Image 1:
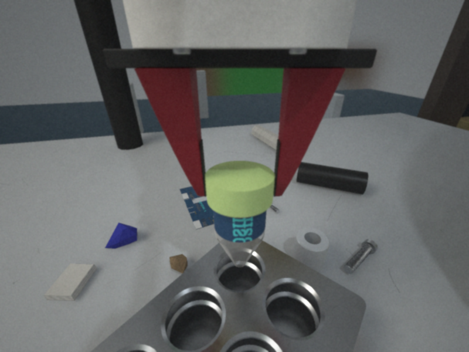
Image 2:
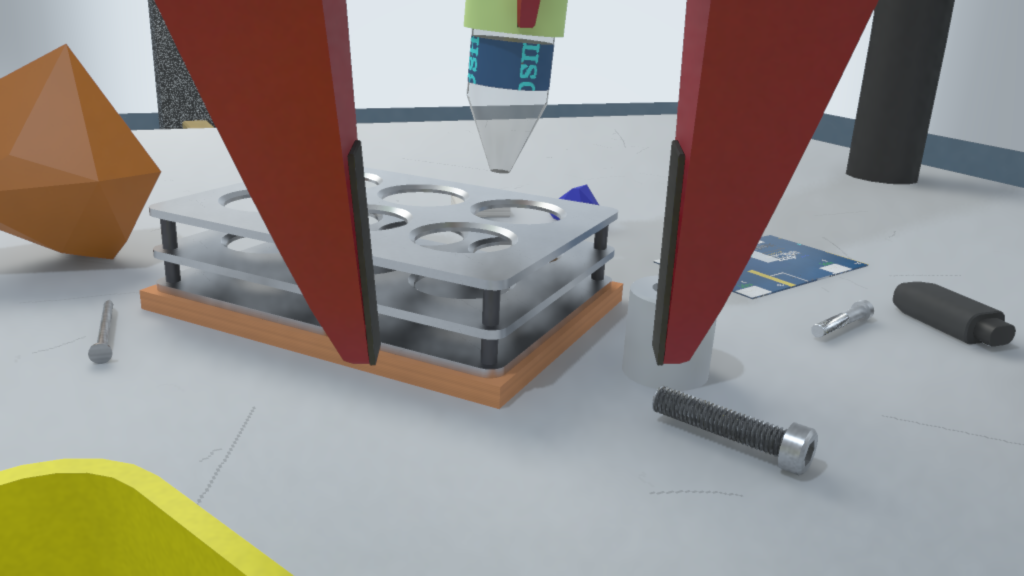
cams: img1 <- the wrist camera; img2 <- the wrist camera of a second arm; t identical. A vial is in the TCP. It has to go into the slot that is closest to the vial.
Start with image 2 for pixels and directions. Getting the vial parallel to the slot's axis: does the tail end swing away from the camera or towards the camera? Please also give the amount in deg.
towards, 0.6°
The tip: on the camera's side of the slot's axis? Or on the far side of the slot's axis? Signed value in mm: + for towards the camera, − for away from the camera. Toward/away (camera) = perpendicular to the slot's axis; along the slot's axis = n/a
1.9
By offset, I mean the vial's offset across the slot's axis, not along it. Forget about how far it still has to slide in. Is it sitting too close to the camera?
Yes
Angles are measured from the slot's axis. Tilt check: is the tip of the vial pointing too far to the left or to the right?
left
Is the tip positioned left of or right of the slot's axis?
left
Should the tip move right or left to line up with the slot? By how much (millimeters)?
right, 7.1 mm
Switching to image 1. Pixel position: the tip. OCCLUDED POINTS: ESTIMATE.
(239, 262)
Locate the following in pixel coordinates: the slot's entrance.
(239, 267)
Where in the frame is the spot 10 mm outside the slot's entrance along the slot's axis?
(239, 257)
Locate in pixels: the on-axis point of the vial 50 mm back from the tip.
(239, 192)
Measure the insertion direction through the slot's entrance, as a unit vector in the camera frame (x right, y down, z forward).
[0.00, 0.87, 0.50]
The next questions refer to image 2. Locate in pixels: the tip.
(500, 171)
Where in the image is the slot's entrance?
(518, 211)
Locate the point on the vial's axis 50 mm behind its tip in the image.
(514, 23)
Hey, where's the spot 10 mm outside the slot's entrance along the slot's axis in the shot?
(519, 183)
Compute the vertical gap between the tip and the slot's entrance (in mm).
14.6 mm
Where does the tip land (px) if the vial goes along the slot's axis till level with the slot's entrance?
(498, 211)
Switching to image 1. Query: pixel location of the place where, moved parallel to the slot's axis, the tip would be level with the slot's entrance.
(239, 277)
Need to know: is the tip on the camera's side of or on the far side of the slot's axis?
camera's side
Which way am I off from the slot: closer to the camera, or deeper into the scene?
Closer to the camera.
